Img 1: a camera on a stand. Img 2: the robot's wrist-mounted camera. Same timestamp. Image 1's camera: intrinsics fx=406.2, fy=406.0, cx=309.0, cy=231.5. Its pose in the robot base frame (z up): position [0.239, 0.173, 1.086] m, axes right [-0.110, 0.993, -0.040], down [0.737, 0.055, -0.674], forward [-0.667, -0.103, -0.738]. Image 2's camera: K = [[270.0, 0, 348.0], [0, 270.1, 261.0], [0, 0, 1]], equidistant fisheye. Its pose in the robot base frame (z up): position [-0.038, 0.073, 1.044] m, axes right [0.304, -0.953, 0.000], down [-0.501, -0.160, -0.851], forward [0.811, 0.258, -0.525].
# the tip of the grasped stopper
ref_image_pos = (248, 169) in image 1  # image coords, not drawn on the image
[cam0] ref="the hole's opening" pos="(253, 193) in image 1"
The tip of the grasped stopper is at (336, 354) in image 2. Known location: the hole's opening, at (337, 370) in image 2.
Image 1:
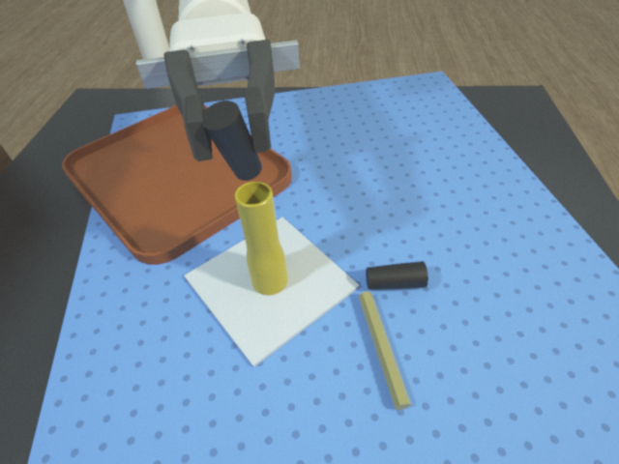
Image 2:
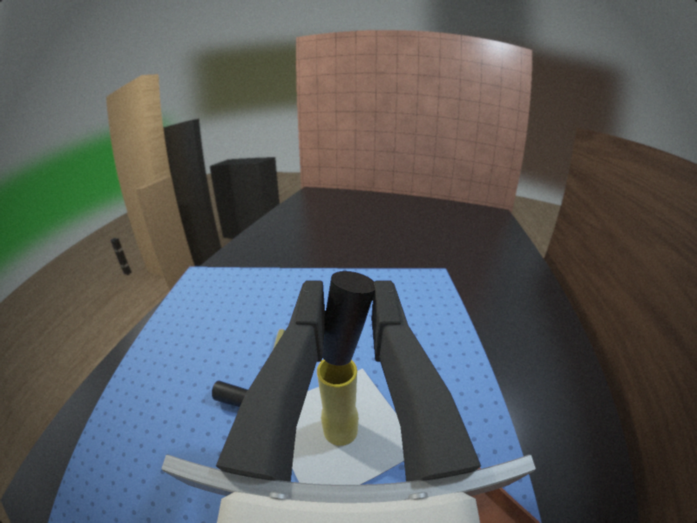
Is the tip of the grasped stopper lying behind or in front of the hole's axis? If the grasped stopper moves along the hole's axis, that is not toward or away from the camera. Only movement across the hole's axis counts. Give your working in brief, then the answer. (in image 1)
Image 1: tip at (248, 169), hole at (253, 193)
Image 2: tip at (336, 354), hole at (337, 370)
Let g be the gap along the axis, d the offset away from image 1's camera, and s the offset to the right in image 1
s ≈ -0.3 mm
In image 1 it looks 15.1 mm out along the axis: 0.75 g + 0.66 d = 15.1
In image 2 it looks 8.8 mm out along the axis: 0.58 g - 0.81 d + 0.04 s = 8.8
Solving: g = 18.2 mm, d = 2.2 mm
=> Behind

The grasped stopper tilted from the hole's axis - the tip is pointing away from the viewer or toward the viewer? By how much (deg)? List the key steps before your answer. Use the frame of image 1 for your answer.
If it were straight, the grasped stopper would be seen about 52° from end-on
It's seen about 44° from end-on
Its top leans 52 - 44 = 8° toward the viewer, so its tip points away from the viewer
=> 8 degrees away

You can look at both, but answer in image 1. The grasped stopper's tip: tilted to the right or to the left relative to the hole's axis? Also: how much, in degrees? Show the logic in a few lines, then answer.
Tip at (248, 169)
30 mm back along its center line: (230, 135)
If it were straight, that would be at (240, 127)
The difference has a component of 10.9 px to the left
At about 1.81 px/mm, that's 10.9 / 1.81 = 6.0 mm
Its top leans asin(6.0 / 30) = 12° that way, so its tip points to the right
=> 12 degrees right
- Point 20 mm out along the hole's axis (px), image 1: (248, 169)
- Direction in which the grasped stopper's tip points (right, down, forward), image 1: [0.20, 0.50, 0.84]
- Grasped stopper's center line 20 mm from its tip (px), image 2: (343, 325)
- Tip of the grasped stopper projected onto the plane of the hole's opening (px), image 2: (337, 372)
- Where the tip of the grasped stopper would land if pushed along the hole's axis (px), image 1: (252, 191)
